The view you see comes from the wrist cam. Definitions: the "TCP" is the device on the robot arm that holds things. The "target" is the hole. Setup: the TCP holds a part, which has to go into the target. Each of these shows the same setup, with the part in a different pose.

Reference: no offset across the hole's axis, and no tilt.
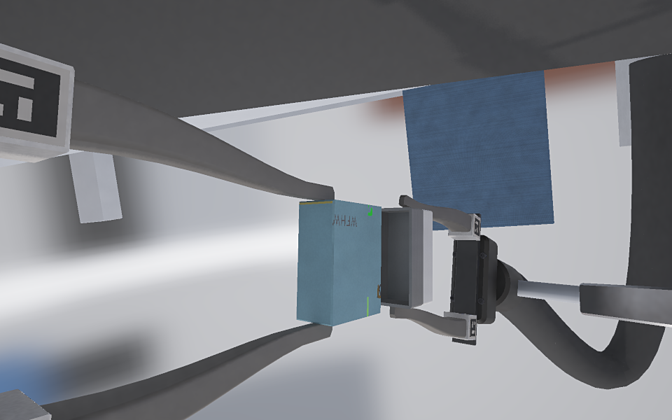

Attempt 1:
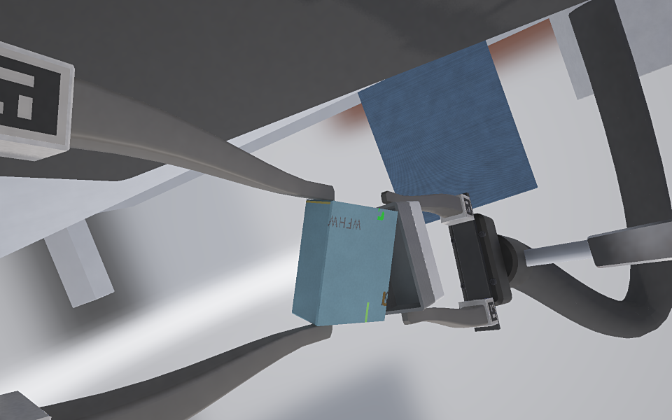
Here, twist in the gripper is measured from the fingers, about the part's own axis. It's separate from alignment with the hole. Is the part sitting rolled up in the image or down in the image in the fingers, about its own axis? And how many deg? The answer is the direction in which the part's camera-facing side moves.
down, 6°

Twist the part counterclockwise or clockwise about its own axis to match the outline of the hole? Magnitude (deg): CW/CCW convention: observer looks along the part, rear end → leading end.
counterclockwise, 19°

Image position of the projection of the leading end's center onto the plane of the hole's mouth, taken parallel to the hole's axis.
[389, 258]

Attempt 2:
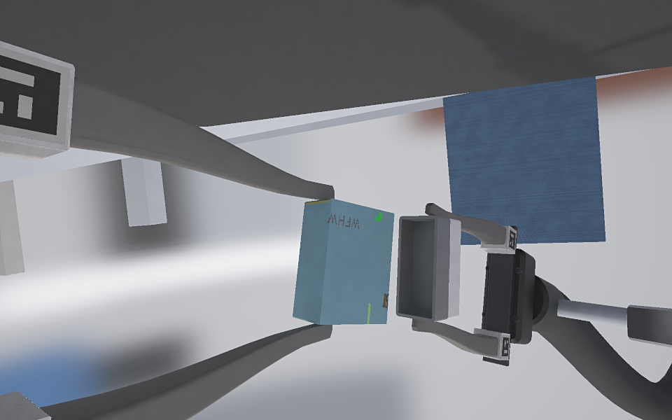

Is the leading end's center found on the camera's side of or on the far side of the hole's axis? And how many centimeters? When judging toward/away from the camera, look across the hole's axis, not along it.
far side, 0.34 cm

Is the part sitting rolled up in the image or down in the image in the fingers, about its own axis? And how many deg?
up, 1°

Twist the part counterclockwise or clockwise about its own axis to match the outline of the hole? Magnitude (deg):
clockwise, 1°

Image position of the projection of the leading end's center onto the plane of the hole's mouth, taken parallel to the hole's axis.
[410, 266]
